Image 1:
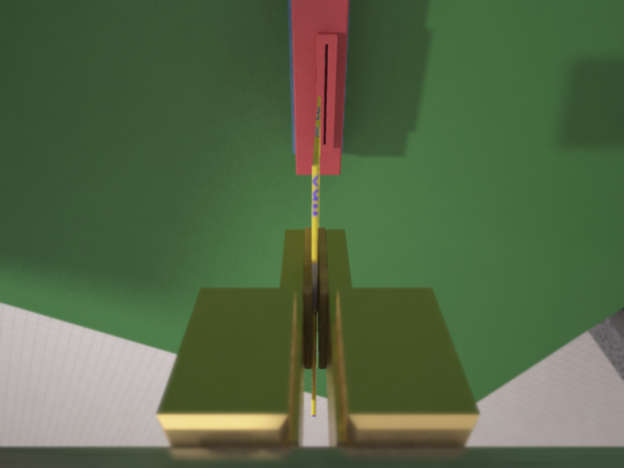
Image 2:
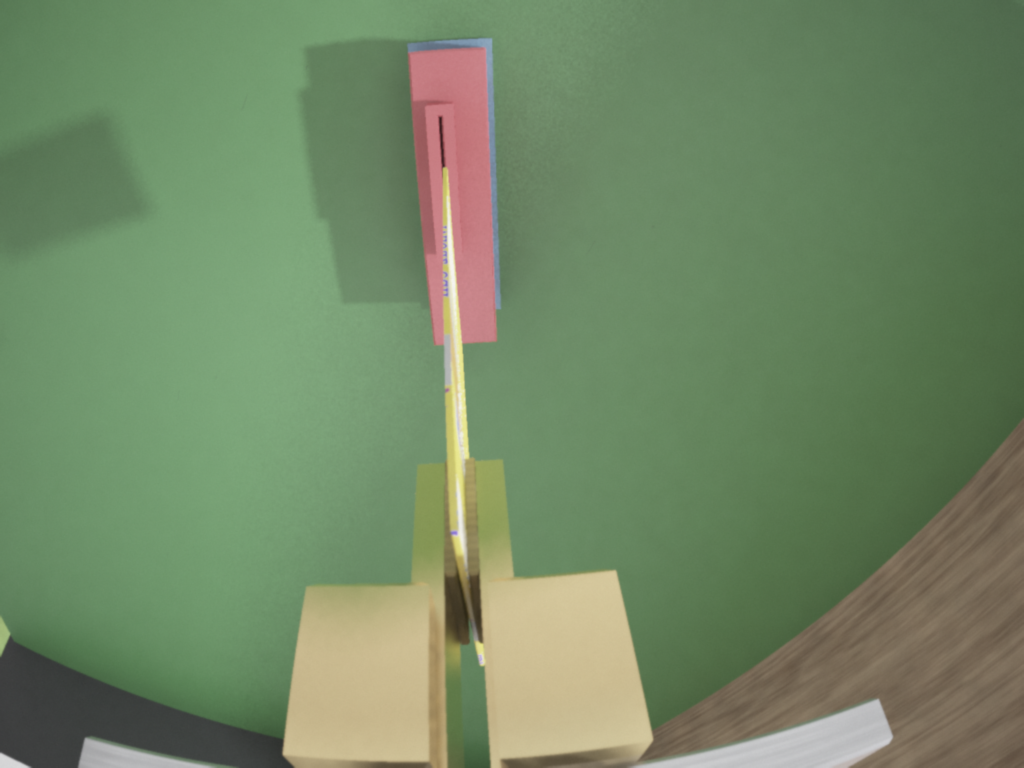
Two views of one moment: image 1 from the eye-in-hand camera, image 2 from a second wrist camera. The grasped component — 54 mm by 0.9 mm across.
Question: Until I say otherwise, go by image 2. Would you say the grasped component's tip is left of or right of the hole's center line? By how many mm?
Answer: Right, 5.1 mm

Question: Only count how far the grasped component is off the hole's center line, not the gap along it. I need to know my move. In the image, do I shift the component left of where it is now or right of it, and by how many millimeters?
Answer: Left of it, 5.1 mm

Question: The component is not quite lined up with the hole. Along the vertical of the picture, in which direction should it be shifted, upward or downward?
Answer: Downward

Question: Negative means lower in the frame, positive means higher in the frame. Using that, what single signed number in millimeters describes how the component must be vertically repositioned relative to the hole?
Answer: -0.6 mm

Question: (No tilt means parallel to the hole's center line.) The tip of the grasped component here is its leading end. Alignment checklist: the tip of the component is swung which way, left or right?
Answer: left

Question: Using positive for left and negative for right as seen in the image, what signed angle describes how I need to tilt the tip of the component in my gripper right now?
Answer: -2°

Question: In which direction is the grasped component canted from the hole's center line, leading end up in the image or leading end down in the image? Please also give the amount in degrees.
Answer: Up, 11°

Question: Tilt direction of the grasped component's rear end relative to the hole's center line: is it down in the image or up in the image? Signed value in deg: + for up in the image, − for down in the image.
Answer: -11

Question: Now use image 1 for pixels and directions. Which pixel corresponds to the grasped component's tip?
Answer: (318, 171)

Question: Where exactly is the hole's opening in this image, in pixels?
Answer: (325, 98)

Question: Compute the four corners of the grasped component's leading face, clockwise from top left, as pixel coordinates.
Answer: (318, 100), (320, 100), (319, 231), (316, 231)

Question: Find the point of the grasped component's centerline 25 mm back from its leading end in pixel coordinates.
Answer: (317, 194)

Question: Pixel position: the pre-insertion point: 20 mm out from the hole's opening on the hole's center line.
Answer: (326, 111)

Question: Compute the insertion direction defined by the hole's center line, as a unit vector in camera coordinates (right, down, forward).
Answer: [0.00, -0.61, 0.79]

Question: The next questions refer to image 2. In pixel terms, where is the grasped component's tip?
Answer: (453, 267)

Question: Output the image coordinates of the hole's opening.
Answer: (444, 185)

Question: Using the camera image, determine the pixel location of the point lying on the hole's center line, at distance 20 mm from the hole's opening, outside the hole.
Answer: (442, 200)

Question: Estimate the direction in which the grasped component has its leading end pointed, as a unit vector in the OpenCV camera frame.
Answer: [-0.10, -0.72, 0.69]

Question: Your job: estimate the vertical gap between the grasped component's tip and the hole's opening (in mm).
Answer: 82.9 mm

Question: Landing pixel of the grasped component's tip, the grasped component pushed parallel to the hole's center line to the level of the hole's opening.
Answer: (457, 183)

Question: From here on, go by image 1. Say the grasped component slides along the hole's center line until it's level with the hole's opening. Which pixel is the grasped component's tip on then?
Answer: (316, 99)

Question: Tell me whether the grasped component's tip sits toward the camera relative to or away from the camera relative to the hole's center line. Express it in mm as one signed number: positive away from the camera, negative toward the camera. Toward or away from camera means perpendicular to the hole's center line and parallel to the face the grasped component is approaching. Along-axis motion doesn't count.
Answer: 0.1
